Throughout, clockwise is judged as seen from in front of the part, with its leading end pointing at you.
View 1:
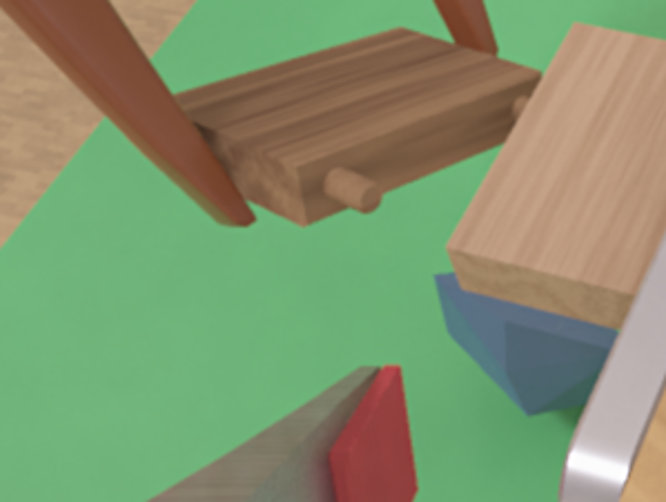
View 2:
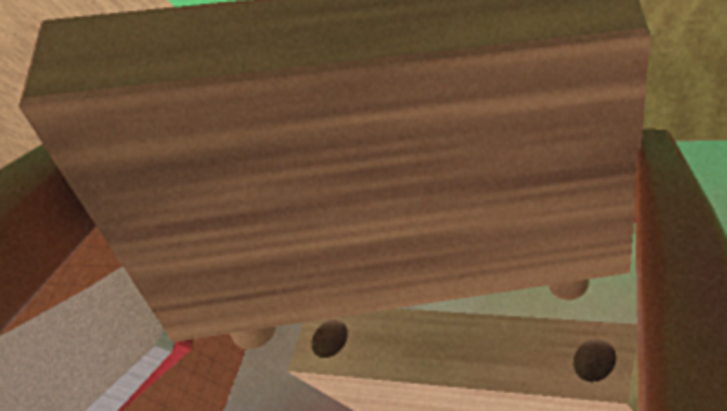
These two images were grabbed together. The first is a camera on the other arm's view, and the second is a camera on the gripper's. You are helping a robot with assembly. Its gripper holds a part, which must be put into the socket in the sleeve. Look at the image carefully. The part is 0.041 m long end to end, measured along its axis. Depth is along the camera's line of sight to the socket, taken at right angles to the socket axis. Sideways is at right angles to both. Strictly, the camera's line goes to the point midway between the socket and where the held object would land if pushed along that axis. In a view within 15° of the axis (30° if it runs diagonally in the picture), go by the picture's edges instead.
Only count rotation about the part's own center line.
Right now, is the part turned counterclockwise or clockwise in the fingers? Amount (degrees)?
clockwise, 13 deg
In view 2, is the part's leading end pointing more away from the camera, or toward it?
away
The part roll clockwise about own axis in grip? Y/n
yes
